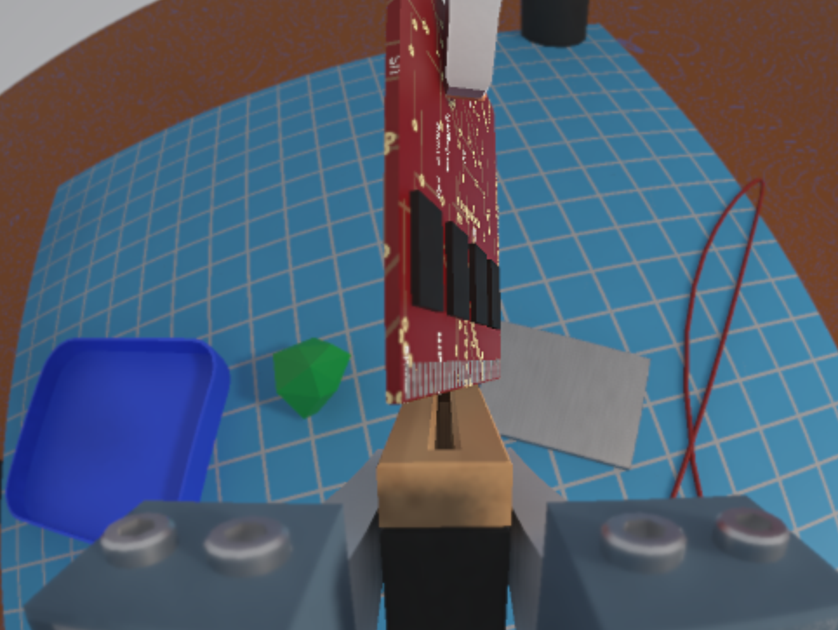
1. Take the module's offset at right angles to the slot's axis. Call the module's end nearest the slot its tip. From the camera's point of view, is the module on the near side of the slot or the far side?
The near side.
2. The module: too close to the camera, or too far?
Too close
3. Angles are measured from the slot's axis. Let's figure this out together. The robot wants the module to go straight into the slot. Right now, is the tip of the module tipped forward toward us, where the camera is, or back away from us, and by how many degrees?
Forward toward us, 6 degrees.
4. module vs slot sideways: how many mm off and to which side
3.2 mm, right
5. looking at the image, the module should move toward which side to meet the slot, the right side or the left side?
the left side
